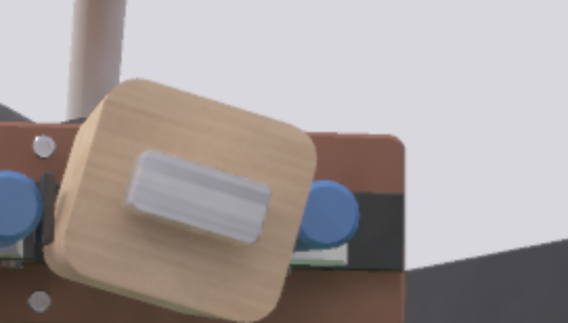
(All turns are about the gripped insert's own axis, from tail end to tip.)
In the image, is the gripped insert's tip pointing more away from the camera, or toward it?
toward
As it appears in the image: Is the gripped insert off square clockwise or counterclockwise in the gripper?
clockwise
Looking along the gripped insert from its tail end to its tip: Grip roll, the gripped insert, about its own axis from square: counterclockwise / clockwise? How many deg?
counterclockwise, 15.2°
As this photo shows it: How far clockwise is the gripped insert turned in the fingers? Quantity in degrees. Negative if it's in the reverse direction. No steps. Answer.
+15.2
